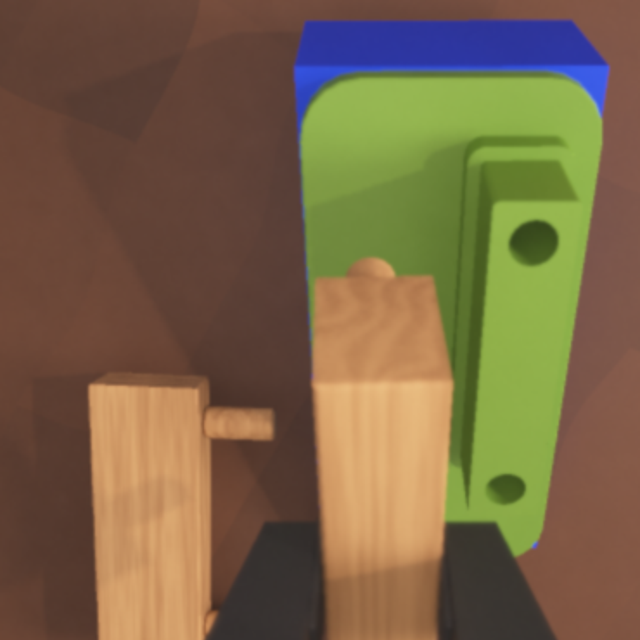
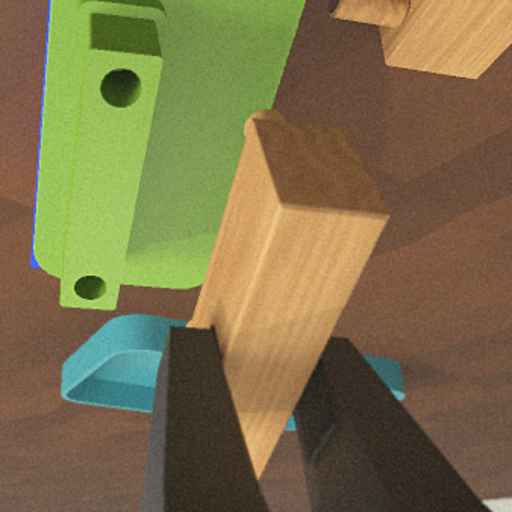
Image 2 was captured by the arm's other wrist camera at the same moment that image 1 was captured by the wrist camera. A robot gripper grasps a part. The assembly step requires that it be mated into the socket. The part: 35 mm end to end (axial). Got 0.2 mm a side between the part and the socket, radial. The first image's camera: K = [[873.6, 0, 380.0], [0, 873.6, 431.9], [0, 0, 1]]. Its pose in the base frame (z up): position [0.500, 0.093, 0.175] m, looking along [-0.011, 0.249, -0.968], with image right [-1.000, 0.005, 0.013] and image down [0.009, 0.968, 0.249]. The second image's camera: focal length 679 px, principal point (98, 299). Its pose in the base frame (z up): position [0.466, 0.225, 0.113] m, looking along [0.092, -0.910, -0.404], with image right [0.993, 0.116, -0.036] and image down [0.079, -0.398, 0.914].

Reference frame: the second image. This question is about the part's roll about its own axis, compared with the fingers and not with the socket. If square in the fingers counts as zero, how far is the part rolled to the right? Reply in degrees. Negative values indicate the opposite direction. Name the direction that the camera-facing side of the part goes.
0.0
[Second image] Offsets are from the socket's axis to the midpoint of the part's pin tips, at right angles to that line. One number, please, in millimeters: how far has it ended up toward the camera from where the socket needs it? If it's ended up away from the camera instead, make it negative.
-6.2 mm
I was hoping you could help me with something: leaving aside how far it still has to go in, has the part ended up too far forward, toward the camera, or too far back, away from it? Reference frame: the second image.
back
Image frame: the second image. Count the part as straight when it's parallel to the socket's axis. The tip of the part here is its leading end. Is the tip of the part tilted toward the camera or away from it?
away
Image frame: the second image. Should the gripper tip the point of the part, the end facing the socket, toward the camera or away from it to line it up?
Toward the camera
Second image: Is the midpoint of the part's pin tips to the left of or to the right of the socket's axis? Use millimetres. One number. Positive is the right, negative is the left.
+21.4
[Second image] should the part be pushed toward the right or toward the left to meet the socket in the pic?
toward the left
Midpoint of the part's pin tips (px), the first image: (370, 415)
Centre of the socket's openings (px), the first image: (518, 379)
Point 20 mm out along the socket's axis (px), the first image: (539, 463)
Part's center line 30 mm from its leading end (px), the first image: (380, 572)
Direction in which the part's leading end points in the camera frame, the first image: [-0.04, -0.62, 0.78]
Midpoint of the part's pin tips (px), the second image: (228, 238)
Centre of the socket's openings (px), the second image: (104, 200)
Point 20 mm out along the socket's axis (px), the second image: (106, 271)
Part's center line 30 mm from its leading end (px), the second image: (255, 362)
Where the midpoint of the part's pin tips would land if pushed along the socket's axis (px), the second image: (221, 209)
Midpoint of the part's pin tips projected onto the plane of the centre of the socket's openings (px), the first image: (370, 382)
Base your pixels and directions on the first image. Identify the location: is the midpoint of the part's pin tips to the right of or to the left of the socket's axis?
Left
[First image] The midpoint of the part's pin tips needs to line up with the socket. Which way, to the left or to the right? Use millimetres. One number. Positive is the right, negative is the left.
+22.0
